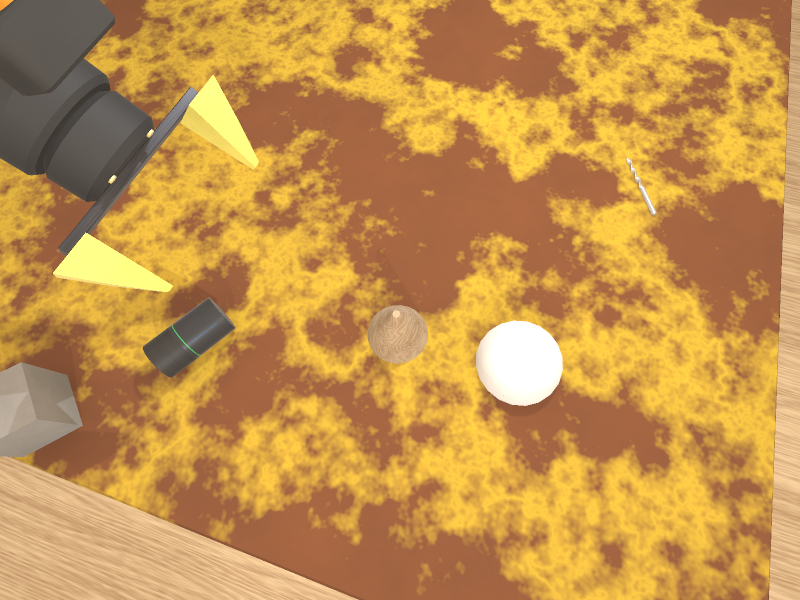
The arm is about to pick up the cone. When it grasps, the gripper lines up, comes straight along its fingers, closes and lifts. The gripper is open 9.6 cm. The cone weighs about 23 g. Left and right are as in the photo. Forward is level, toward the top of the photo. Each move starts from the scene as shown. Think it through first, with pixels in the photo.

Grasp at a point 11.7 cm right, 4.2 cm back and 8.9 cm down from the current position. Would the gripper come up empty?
Open fingertips: (371, 380) and (422, 276)
Their height above the table: 1.8 cm
Way in: clear.
The fingers overlap it by 1.7 cm from their tips.
Width at the pads: 3.5 cm
Once gripped, the pads press on it about 25° from head-on.
Weight: about 23 g
Center of mass: (397, 328)
The pads can hold that.
Answer: No

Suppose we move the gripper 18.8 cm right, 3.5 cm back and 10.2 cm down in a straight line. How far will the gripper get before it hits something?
Path of the gripper's tip: (215, 224) to (484, 323)
Height above the table: 10.8 cm to 0.5 cm
After 18.9 cm, the body of the gripper hits the cone at (392, 312).
Answer: About 18.9 cm
